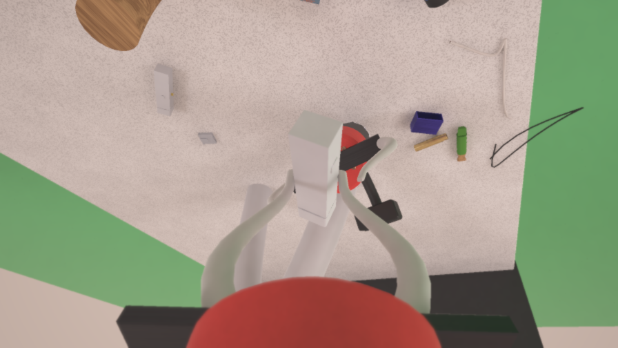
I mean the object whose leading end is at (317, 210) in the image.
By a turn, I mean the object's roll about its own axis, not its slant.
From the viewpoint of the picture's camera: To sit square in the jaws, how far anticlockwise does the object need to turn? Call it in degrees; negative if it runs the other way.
24
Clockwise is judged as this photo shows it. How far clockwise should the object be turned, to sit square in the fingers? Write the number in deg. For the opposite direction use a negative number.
-24
